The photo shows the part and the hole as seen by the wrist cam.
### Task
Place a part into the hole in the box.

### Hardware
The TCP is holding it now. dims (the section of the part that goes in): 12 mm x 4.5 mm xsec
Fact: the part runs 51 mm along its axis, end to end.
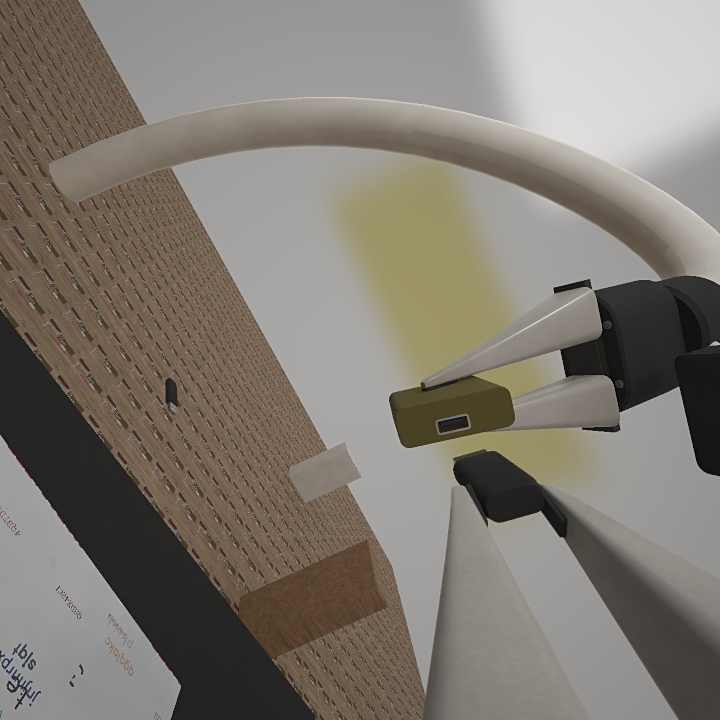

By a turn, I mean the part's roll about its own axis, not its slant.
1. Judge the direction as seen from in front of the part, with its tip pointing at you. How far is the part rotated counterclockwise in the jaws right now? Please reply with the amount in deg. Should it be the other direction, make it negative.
-15
